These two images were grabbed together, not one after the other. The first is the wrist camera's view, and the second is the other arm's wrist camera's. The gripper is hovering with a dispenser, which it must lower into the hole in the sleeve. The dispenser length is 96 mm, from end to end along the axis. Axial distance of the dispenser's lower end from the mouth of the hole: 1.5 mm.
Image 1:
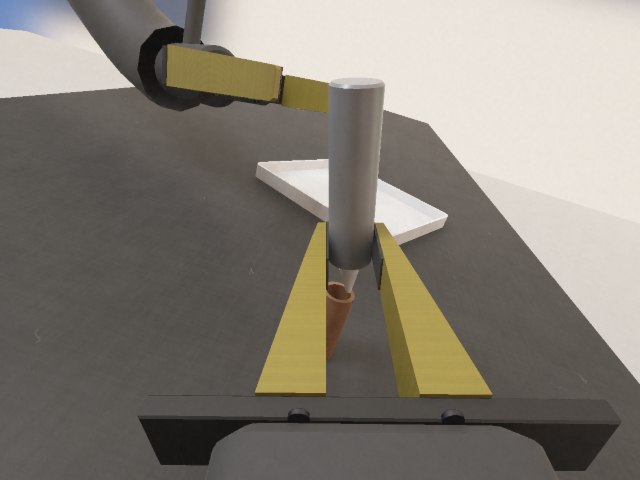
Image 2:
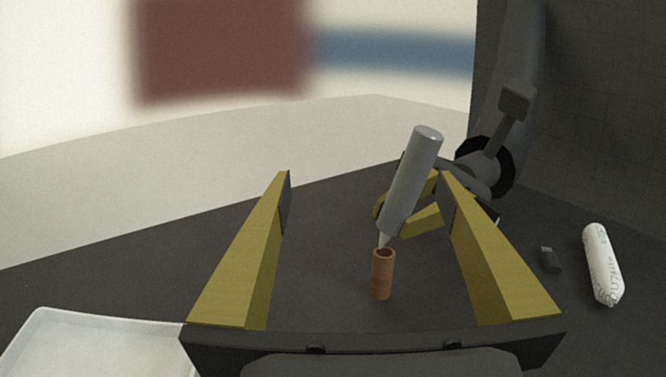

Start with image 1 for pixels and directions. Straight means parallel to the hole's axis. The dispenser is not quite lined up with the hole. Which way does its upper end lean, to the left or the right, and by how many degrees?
To the left, 14°
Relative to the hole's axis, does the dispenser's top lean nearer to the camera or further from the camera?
Nearer
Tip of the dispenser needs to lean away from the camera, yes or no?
No
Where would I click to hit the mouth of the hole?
(338, 291)
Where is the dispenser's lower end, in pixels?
(348, 291)
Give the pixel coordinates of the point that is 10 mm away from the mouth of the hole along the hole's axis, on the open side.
(344, 275)
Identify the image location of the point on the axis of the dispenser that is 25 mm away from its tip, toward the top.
(350, 249)
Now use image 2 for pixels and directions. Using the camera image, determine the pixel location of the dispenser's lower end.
(379, 248)
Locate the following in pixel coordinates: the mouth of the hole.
(384, 252)
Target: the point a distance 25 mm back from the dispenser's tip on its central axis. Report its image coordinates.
(391, 222)
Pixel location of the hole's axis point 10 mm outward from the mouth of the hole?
(385, 240)
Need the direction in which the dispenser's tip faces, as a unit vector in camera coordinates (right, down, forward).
[-0.26, 0.82, 0.51]
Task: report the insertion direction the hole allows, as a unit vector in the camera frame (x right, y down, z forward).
[-0.02, 0.92, 0.39]
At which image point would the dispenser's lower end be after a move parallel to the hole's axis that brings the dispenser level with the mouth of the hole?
(379, 249)
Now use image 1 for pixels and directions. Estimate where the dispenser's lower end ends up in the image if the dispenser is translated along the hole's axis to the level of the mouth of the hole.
(347, 294)
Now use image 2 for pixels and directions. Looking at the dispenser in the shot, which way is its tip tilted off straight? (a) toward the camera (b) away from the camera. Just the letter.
b
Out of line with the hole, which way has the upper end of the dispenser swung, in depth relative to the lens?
Toward the lens
